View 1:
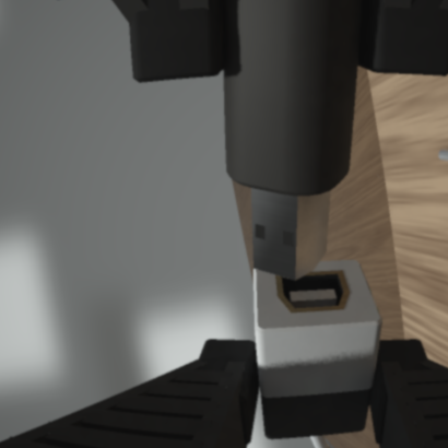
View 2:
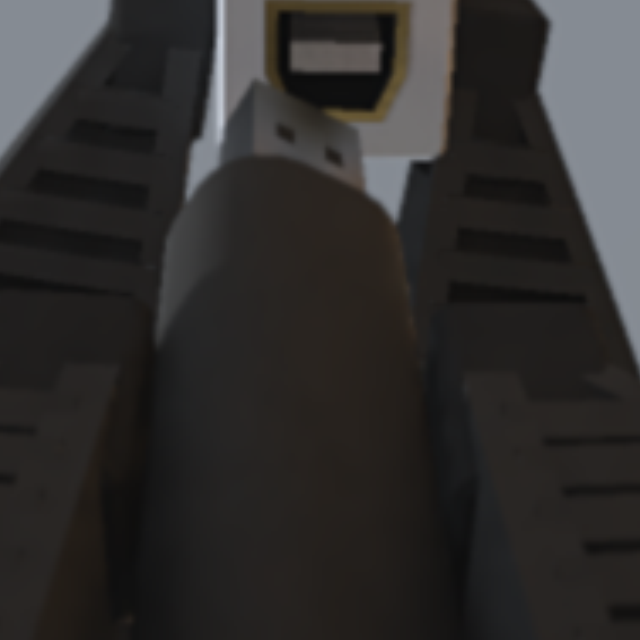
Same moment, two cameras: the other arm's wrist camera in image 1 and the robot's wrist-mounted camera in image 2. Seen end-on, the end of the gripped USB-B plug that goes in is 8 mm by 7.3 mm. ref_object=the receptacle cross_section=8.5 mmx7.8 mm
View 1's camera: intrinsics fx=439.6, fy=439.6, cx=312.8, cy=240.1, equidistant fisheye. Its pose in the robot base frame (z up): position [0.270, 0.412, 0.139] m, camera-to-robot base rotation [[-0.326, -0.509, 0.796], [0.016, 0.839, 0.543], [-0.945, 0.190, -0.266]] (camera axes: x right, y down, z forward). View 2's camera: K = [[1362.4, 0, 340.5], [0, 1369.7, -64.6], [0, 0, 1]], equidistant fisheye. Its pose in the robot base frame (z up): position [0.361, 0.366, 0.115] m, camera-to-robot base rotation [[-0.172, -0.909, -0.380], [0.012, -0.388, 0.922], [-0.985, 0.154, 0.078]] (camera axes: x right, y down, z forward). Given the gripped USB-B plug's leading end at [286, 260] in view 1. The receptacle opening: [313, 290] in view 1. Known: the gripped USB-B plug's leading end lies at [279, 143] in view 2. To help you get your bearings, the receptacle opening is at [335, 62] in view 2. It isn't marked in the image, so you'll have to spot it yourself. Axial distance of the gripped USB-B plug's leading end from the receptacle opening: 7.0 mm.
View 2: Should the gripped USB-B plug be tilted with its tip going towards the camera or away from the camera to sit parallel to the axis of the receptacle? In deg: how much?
away, 2.3°
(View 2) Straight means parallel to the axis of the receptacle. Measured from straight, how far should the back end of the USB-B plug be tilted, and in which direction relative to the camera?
2.3°, toward the camera
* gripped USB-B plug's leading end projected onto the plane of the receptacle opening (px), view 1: [287, 304]
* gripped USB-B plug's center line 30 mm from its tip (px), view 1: [293, 10]
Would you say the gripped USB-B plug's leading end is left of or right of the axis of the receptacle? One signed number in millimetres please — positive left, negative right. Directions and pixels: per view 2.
4
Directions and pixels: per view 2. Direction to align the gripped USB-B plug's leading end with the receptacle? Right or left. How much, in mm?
right, 4 mm
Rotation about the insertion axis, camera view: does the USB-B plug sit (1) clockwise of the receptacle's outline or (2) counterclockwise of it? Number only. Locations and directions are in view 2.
1
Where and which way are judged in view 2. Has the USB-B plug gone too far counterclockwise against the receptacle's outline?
No
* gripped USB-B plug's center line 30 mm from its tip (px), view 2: [288, 452]
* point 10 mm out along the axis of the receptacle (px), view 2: [340, 127]
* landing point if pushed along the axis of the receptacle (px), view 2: [280, 97]
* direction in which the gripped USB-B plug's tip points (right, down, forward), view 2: [-0.05, -0.37, 0.93]
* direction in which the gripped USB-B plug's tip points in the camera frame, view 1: [-0.05, 0.85, 0.52]
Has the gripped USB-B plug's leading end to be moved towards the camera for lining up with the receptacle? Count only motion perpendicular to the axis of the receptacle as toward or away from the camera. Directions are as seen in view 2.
yes
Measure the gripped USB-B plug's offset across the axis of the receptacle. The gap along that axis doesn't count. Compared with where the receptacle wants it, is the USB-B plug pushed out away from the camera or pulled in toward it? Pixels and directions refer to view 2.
Pushed out
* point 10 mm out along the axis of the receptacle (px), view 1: [314, 227]
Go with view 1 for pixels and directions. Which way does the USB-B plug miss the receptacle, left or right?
left
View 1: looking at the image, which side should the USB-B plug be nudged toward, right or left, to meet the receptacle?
right
